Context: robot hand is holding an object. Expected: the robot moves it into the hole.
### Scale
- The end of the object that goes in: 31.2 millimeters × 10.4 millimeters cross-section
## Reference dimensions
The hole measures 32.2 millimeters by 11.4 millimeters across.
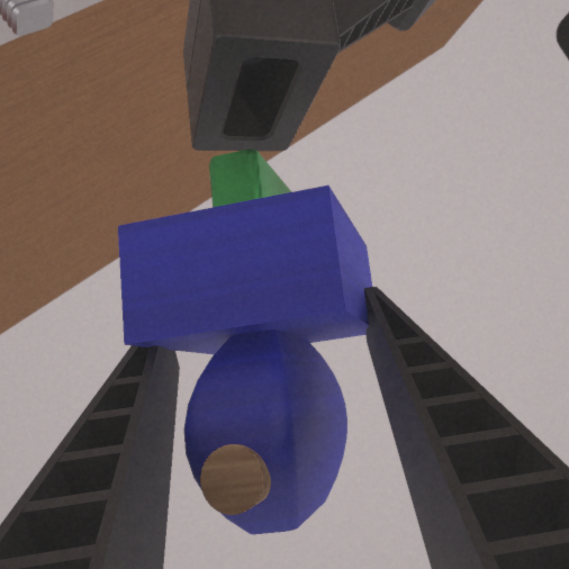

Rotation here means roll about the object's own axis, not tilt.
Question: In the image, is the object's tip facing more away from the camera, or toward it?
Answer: away

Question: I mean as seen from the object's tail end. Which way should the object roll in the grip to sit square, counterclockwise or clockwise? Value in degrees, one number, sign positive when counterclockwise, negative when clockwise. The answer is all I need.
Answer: -15
